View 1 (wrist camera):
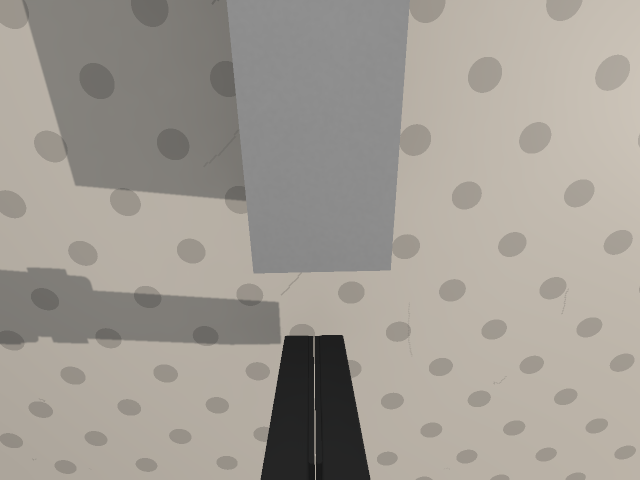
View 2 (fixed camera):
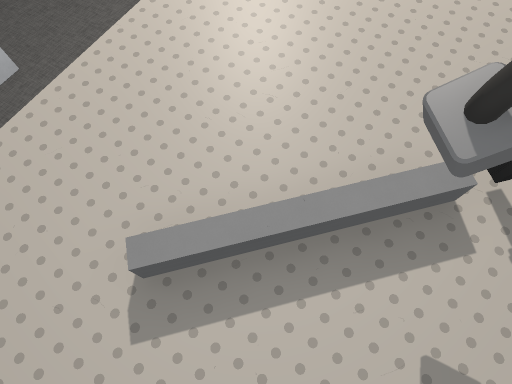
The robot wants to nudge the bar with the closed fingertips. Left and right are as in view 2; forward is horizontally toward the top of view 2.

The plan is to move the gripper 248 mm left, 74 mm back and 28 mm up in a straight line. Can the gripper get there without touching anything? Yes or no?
No
